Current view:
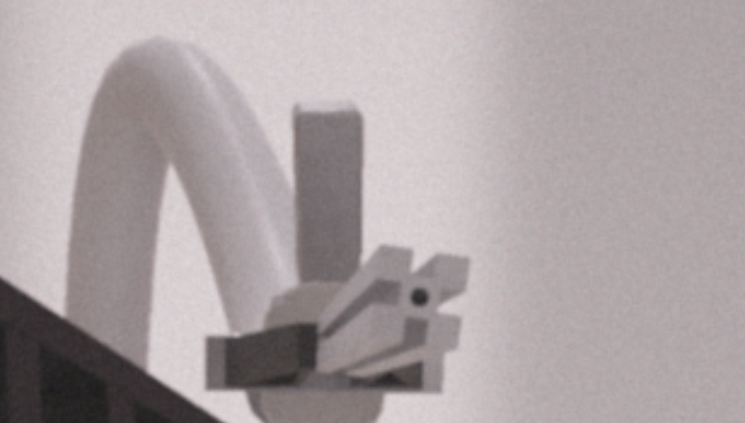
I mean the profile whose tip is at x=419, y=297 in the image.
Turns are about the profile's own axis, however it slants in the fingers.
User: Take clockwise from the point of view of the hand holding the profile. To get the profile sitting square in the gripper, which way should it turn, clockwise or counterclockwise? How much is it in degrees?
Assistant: 7° clockwise
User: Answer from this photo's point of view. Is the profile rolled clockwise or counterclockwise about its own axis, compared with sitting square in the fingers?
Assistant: Clockwise
